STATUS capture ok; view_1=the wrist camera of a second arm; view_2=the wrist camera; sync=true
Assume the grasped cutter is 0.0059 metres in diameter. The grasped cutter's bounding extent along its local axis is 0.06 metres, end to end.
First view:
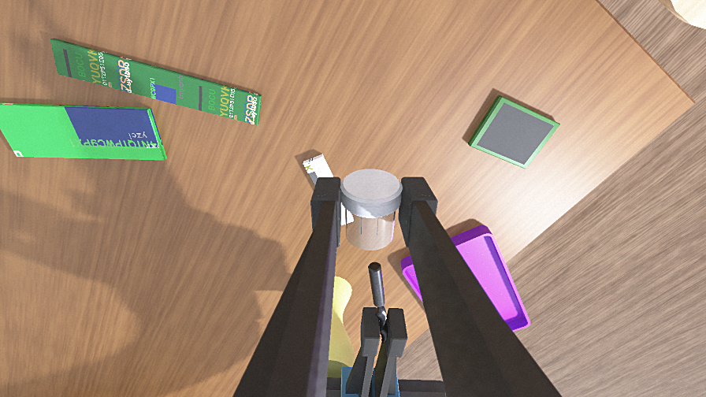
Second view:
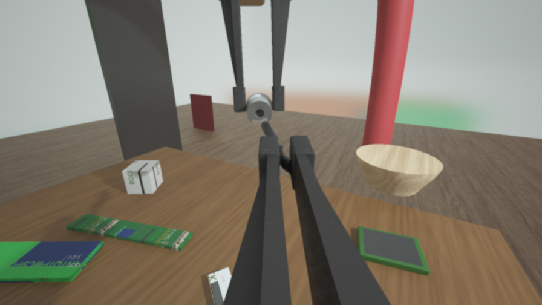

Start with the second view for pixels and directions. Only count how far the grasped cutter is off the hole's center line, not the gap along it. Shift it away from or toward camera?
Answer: Toward
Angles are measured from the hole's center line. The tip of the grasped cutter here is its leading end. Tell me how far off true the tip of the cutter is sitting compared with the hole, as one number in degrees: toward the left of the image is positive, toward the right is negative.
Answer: 8°
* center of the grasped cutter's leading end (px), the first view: (374, 265)
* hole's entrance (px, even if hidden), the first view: (369, 233)
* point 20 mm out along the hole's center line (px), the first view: (367, 267)
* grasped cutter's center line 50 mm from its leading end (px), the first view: (382, 328)
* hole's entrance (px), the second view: (259, 113)
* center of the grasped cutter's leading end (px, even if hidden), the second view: (265, 125)
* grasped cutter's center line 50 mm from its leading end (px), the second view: (283, 158)
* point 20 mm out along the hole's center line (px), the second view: (260, 121)
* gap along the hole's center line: 21.4 mm
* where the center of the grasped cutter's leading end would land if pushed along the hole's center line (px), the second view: (264, 116)
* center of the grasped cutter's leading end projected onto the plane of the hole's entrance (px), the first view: (376, 230)
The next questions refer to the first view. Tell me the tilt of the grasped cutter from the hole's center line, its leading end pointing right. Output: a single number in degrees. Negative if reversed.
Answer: -8
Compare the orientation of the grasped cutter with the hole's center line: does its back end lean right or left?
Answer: right
